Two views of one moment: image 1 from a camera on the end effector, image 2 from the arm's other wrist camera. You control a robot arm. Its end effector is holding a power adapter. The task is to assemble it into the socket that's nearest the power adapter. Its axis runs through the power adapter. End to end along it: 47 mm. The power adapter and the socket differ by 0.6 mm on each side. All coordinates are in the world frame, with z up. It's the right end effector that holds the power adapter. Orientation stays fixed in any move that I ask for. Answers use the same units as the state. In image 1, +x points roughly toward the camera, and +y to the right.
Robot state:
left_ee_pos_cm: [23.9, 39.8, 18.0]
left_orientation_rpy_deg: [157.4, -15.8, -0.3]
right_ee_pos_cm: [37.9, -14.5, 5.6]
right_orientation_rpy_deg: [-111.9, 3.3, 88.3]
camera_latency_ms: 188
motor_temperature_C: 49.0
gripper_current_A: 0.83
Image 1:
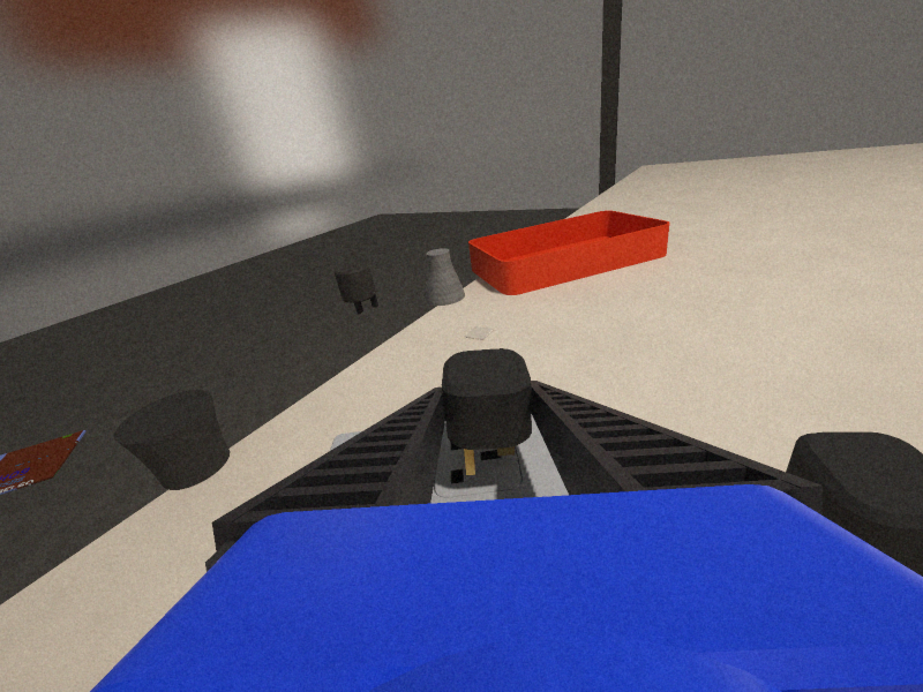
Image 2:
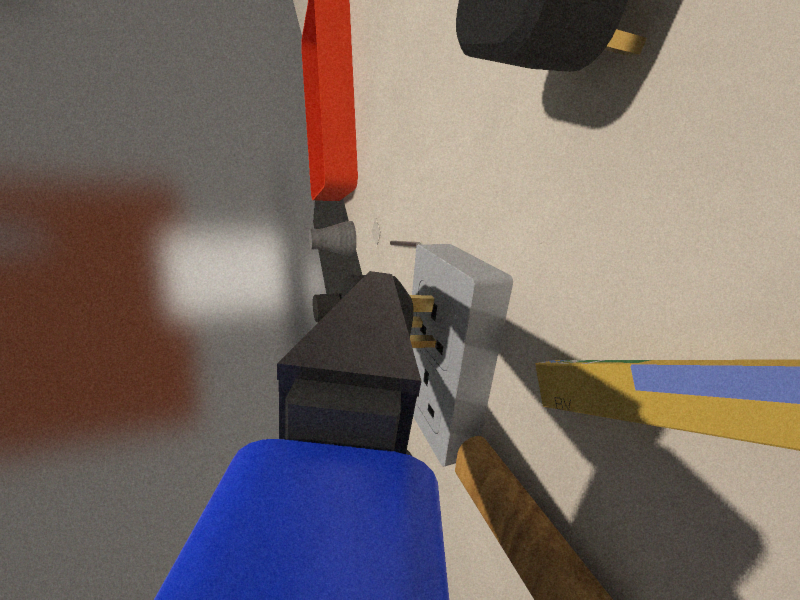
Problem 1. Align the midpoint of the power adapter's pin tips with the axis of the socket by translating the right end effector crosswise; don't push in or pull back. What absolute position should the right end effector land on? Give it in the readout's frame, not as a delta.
[37.5, -15.2, 5.6]

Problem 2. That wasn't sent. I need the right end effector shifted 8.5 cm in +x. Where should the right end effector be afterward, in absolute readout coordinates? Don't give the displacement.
[46.4, -14.5, 5.6]
